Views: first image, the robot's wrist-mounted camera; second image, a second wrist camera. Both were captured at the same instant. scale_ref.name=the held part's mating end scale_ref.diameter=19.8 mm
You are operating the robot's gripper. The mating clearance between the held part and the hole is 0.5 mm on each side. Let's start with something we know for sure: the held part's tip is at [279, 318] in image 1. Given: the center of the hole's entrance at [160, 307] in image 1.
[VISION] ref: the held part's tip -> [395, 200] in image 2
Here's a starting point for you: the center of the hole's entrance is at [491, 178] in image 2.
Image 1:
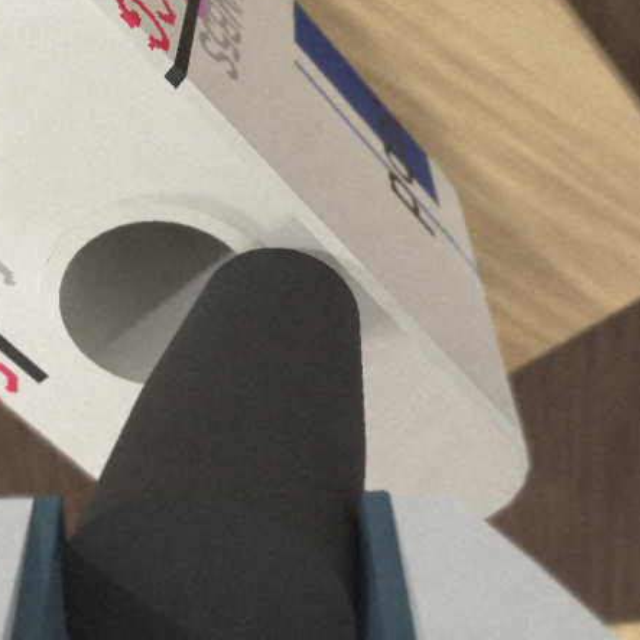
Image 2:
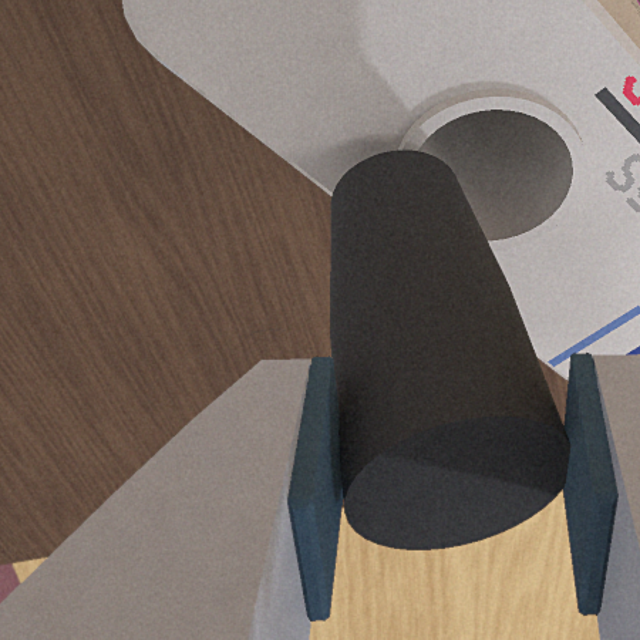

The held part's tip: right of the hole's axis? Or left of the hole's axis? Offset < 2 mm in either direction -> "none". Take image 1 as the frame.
Right

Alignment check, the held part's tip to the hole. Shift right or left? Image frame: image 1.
Left

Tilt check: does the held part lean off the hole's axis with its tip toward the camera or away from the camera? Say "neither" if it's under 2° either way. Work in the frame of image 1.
Away

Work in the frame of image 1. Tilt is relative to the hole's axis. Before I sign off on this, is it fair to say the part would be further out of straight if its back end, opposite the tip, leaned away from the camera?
No

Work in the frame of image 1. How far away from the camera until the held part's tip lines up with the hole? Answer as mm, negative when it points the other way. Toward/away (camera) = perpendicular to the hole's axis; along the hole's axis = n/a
1.7

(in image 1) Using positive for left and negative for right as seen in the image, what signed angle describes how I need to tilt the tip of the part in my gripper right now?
8°

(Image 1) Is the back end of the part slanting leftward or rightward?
It slants leftward.

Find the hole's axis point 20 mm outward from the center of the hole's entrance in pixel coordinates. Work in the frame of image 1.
[138, 443]

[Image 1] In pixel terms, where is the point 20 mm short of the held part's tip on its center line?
[246, 445]

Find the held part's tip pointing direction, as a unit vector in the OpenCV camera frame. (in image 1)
[0.17, -0.44, 0.88]

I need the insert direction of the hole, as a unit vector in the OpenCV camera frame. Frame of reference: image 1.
[0.04, -0.51, 0.86]

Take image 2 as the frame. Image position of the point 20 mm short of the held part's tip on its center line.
[424, 326]

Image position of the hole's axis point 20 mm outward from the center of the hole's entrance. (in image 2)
[511, 291]

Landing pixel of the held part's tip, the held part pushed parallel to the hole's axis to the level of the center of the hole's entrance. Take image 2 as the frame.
[395, 188]

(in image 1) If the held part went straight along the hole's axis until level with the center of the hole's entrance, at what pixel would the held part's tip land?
[279, 304]

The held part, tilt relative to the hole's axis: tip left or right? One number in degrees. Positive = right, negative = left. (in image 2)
-8

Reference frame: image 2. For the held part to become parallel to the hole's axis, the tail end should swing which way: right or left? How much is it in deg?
Left, 8°
